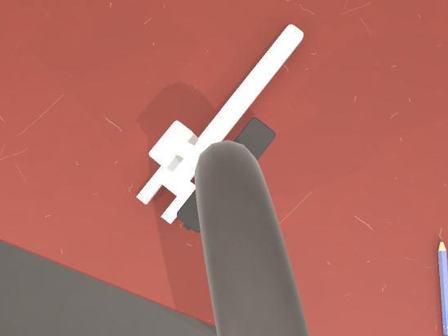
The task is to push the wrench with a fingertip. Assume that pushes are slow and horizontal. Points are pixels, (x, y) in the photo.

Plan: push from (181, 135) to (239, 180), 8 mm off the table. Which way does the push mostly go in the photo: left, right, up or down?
right

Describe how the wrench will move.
It slides, and turns counterclockwise by about 30° (seen from above).
